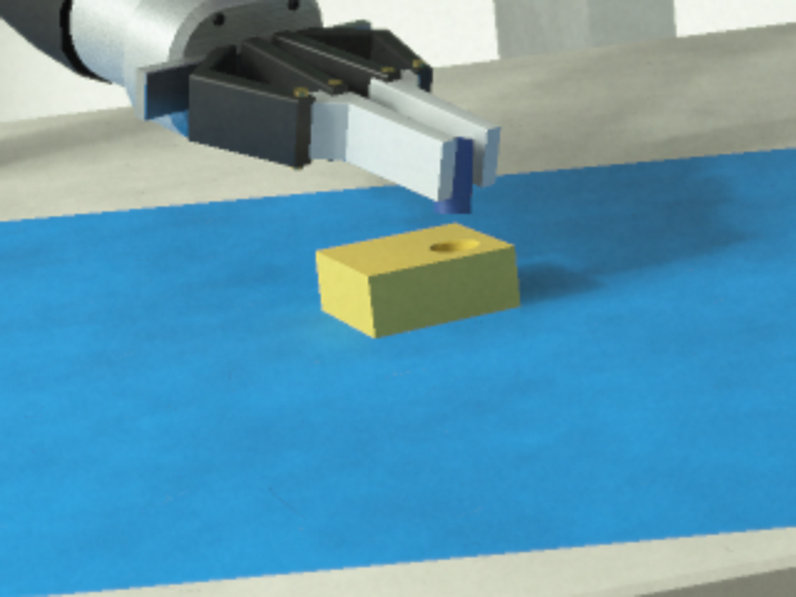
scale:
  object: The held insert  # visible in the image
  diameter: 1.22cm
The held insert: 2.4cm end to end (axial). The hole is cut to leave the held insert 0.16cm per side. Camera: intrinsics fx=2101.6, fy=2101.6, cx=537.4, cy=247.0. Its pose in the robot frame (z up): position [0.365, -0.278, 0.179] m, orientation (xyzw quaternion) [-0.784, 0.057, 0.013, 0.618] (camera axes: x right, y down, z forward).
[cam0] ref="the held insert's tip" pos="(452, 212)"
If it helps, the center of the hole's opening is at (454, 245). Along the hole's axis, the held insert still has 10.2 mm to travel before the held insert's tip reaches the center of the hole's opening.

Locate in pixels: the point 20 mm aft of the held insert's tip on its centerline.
(454, 151)
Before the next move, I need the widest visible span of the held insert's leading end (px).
37 px
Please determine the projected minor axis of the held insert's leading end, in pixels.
3 px
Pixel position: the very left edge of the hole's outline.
(430, 248)
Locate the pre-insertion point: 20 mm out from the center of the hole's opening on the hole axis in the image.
(448, 186)
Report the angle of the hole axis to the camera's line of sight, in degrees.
76.7 degrees
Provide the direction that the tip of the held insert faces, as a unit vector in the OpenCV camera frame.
[-0.03, 1.00, 0.09]
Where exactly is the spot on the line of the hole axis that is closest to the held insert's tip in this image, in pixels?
(451, 215)
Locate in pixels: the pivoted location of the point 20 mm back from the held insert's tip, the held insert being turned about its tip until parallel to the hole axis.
(446, 152)
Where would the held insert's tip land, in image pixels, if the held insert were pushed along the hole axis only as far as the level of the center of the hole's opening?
(455, 242)
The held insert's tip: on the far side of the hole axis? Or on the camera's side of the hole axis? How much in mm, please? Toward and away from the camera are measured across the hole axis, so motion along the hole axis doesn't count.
Unclear from this view: somewhere between 2.0 mm to the far side and 17.0 mm to the far side. I'd look again from closer, or from another side.
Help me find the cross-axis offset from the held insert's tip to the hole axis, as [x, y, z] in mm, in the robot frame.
[-0.7, -4.0, 0.0]
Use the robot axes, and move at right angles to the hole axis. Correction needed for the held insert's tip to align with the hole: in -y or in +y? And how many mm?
Hard to tell from this view: somewhere between 13.0 mm -y and 2.0 mm +y. A closer look or another angle would help.
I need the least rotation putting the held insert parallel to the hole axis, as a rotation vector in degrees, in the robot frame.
[8, -8, 0]
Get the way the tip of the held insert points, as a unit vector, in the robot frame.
[-0.13, -0.14, -0.98]
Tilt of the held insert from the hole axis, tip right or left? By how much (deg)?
Left, 7.5 degrees
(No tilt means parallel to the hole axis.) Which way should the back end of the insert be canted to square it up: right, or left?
It should be canted left.
